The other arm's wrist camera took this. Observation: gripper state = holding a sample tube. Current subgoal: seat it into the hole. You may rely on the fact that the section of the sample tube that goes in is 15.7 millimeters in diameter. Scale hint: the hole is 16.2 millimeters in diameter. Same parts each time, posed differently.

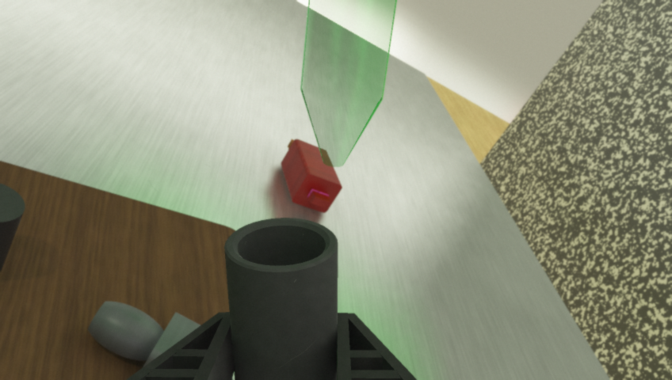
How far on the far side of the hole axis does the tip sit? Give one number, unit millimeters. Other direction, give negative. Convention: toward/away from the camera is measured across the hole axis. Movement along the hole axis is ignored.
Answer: 12
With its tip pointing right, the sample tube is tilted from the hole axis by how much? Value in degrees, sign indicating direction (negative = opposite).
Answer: -6
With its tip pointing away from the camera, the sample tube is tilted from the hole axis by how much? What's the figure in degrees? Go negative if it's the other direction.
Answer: -2
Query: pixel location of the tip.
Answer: [333, 163]
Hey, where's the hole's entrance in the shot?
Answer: [281, 241]

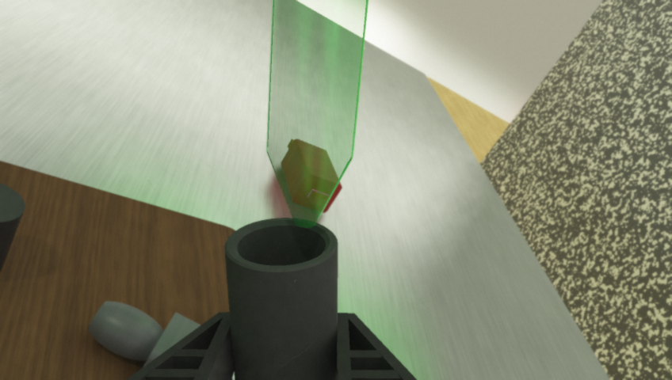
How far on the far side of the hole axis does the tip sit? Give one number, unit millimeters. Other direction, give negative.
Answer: 4
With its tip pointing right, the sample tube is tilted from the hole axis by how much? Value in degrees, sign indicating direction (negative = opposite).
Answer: -5
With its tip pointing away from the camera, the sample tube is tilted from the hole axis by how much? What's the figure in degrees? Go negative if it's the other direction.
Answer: -1
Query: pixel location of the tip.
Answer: [305, 223]
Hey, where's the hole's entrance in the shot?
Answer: [281, 241]
